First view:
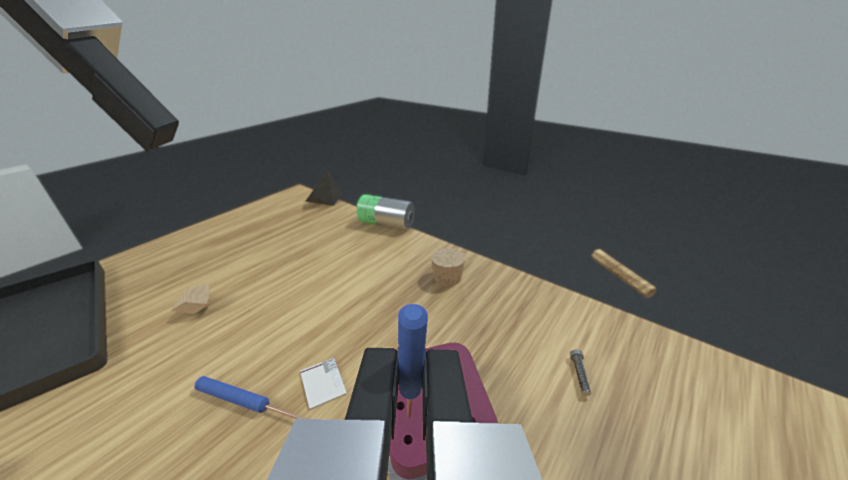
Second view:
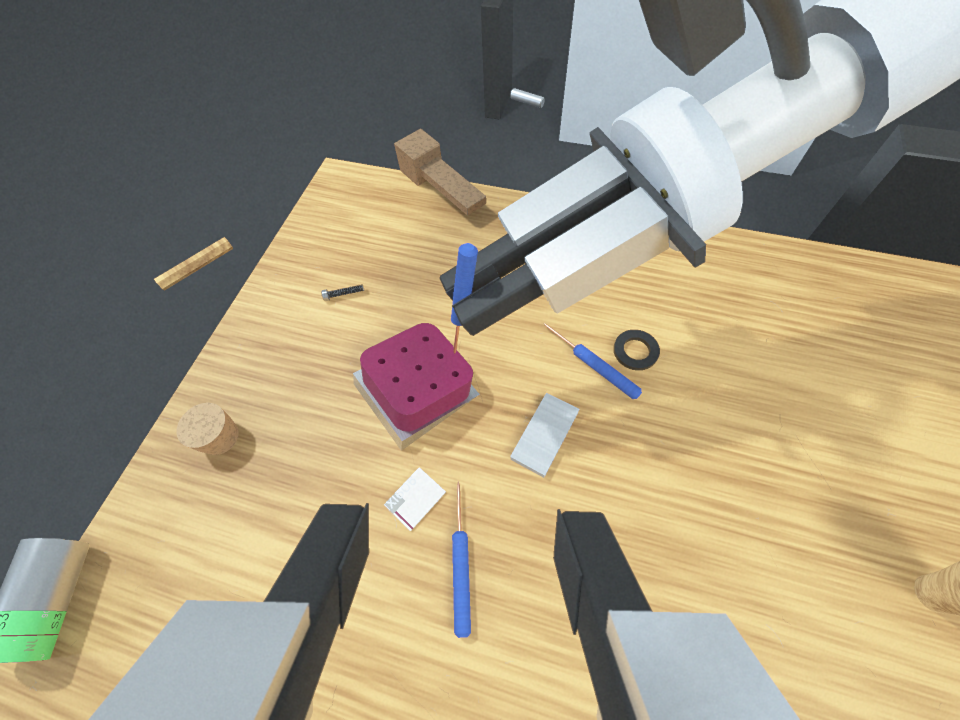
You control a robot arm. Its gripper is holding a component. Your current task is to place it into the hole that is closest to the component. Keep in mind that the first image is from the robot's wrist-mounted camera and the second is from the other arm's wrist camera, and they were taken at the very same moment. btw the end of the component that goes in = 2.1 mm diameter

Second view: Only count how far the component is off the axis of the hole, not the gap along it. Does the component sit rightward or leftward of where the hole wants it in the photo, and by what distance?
Leftward, 2.4 mm
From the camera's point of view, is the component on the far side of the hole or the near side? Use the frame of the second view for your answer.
The near side
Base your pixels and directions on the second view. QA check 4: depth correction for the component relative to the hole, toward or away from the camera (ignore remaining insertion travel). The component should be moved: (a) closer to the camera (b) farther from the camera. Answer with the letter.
b
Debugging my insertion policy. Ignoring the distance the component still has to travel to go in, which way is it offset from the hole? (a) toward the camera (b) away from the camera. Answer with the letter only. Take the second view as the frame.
a
